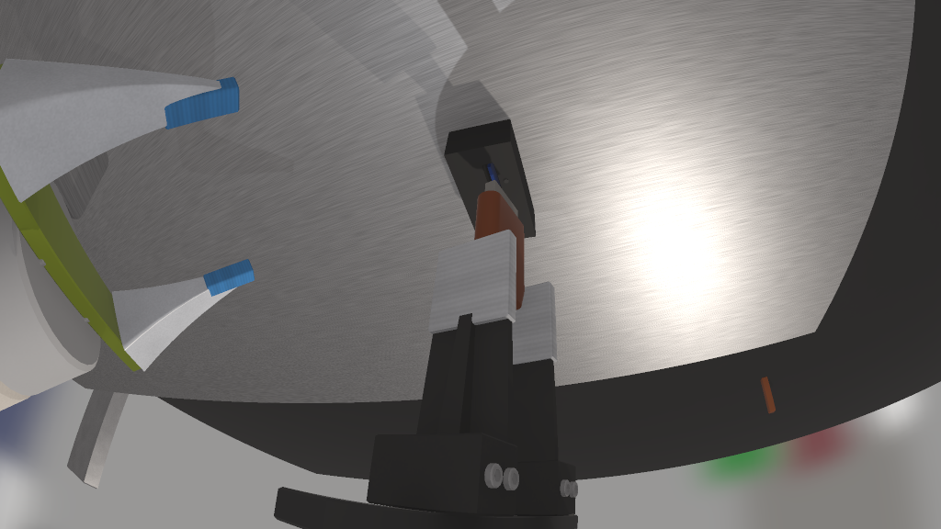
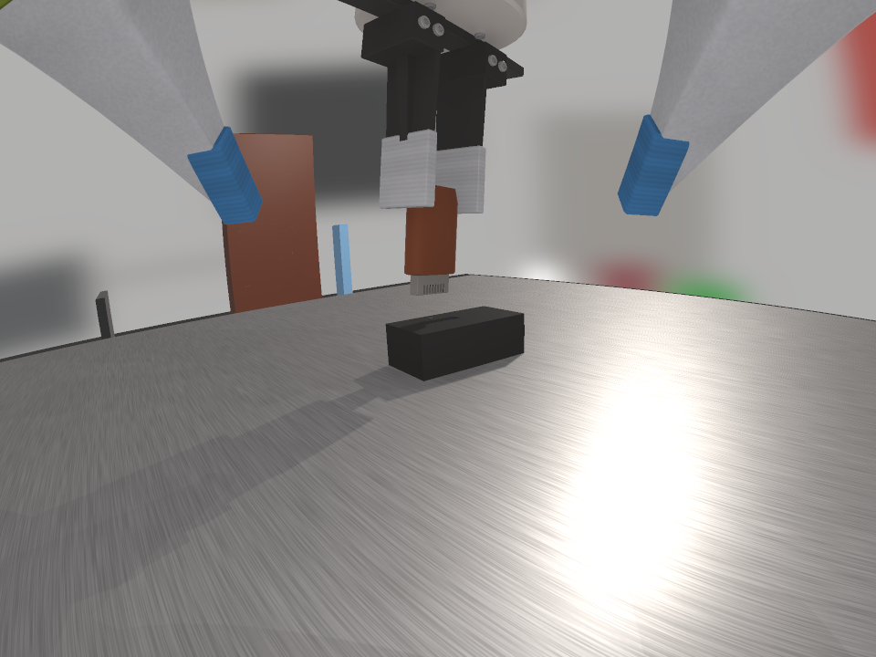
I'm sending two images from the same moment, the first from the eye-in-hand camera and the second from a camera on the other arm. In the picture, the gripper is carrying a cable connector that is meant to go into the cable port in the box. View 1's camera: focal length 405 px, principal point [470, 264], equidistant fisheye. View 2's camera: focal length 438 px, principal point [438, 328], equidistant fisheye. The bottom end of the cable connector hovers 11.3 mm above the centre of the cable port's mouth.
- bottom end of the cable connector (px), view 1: [502, 197]
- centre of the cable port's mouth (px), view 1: [493, 183]
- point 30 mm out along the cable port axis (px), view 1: [491, 233]
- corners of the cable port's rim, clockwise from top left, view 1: [481, 165], [493, 162], [505, 199], [494, 201]
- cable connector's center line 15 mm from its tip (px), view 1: [501, 226]
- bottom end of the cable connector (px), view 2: [429, 293]
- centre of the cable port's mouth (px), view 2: [437, 320]
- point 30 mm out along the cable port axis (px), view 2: [434, 248]
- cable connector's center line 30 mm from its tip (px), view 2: [432, 221]
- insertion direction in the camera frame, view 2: [0.05, 0.97, 0.22]
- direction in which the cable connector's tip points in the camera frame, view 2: [-0.04, 0.98, 0.20]
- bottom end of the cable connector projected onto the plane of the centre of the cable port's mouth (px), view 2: [431, 319]
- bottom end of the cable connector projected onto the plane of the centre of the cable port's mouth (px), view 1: [502, 180]
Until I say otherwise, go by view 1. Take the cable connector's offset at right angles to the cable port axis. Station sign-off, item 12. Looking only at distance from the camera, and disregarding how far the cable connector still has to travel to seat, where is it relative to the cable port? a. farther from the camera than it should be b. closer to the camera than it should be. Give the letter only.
b
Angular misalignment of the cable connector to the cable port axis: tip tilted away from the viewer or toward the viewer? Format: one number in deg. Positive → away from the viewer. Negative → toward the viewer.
-5
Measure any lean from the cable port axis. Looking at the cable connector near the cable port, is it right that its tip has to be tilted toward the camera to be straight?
No
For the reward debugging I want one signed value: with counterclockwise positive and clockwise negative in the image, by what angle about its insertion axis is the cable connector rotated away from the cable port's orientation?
14°
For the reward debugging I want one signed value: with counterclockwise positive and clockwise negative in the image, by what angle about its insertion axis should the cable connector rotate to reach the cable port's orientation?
-14°
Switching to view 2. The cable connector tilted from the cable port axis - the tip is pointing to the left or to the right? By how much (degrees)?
left, 5°
